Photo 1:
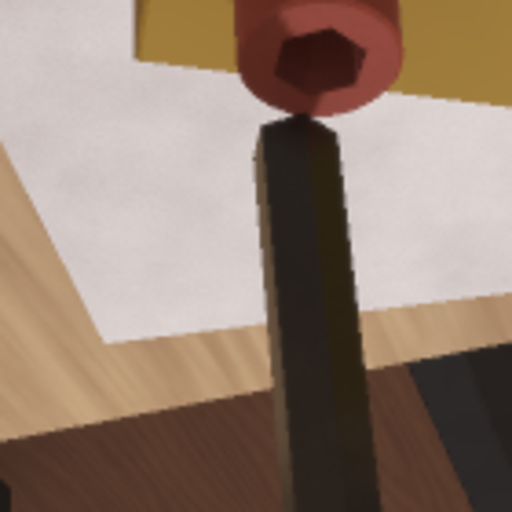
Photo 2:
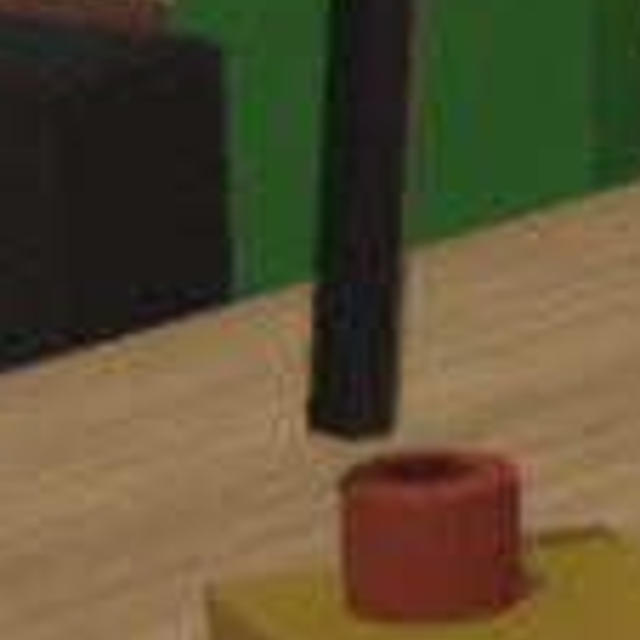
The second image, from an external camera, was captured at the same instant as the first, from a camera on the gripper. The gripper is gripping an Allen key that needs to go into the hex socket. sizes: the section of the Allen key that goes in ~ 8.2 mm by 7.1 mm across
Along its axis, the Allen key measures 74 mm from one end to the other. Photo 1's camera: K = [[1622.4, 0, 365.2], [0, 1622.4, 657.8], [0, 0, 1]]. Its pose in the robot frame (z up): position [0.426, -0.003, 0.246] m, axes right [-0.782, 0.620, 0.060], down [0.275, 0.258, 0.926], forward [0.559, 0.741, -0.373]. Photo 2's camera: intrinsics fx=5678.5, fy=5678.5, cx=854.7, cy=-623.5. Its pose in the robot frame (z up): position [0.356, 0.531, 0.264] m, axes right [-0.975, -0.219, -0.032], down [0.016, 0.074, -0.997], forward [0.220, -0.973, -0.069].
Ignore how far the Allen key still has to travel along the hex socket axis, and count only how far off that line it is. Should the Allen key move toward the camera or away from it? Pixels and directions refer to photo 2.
away

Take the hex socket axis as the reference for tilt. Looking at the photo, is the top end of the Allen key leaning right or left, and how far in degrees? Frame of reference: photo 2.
Right, 5°

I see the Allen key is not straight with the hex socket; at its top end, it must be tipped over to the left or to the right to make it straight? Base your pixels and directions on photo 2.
It must be tipped to the left.

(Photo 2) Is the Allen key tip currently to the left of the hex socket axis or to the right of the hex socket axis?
Left

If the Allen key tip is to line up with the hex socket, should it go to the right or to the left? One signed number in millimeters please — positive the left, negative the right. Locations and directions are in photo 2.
-6

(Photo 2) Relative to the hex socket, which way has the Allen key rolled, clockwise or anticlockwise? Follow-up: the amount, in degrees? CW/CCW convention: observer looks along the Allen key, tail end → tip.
0°

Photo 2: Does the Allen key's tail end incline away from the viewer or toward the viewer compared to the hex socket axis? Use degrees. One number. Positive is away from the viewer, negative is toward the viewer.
1

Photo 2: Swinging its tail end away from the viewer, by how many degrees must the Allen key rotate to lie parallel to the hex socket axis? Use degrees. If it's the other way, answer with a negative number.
-1
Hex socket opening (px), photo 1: [320, 62]
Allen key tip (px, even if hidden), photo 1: [294, 141]
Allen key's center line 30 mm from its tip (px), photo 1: [321, 410]
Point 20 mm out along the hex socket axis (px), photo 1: [331, 249]
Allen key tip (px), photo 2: [352, 431]
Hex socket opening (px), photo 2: [428, 471]
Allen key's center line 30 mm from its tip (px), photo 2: [371, 70]
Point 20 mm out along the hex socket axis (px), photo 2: [419, 232]
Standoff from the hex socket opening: 4 mm
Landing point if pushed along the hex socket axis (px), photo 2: [354, 478]
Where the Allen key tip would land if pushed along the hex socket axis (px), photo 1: [292, 107]

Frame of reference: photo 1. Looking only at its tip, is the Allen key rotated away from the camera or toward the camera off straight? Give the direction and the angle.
Away from the camera, 5°

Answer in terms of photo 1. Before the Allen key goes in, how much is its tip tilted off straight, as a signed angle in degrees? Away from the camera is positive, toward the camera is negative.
+5°

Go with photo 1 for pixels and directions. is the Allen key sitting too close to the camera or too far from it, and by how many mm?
too far from the camera, 6 mm

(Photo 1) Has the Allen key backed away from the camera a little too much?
Yes
